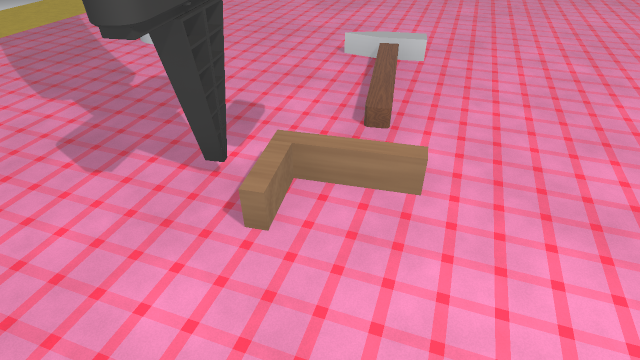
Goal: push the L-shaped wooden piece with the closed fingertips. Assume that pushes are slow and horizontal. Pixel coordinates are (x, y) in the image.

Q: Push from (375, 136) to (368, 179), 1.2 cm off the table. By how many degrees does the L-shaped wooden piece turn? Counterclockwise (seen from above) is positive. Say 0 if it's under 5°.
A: -24
